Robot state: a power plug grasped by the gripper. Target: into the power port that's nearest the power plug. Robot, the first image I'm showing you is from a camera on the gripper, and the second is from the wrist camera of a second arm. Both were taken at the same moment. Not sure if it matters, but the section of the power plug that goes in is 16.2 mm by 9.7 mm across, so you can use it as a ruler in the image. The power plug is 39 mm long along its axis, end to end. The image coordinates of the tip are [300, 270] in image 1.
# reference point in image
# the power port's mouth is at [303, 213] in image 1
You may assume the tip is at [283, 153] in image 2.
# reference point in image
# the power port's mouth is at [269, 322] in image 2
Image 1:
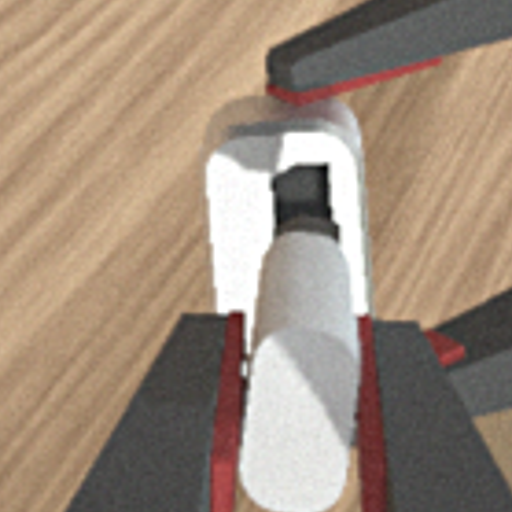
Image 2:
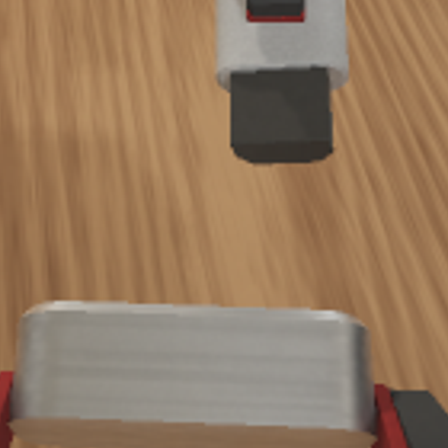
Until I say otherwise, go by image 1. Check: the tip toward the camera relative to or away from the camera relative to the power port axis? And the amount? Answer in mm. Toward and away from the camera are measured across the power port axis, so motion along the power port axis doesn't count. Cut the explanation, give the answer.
Toward, 2.6 mm
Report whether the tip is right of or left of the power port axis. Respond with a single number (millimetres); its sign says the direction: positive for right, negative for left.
-0.4
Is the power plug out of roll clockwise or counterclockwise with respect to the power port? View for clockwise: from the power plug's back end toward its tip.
Clockwise
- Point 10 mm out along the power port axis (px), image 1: [303, 238]
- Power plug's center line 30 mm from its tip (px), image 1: [299, 381]
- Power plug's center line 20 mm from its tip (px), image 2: [281, 43]
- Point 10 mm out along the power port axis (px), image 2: [268, 256]
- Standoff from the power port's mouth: 26.9 mm
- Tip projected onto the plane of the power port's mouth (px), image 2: [286, 323]
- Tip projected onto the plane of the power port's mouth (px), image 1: [301, 197]
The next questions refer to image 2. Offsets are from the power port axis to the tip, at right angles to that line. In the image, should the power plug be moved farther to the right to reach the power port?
No
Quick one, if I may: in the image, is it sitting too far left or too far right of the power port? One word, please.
right
